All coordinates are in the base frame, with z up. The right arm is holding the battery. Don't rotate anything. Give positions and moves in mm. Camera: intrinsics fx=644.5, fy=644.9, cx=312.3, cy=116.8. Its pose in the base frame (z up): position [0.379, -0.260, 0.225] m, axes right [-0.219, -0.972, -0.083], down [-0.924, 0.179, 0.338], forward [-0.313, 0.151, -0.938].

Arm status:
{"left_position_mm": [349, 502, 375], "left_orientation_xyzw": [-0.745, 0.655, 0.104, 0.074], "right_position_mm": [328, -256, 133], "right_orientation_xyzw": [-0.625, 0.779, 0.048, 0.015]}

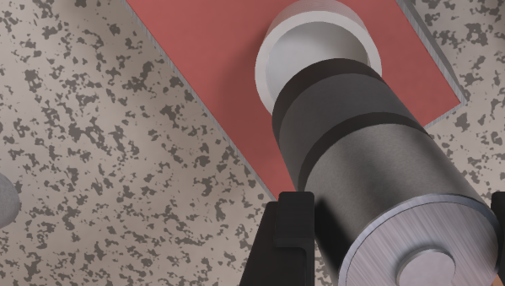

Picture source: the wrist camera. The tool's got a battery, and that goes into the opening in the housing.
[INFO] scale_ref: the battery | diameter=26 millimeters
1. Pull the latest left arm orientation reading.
[-0.745, 0.655, 0.104, 0.074]
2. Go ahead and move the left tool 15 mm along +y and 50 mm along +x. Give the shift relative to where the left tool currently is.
[50, 15, 0]
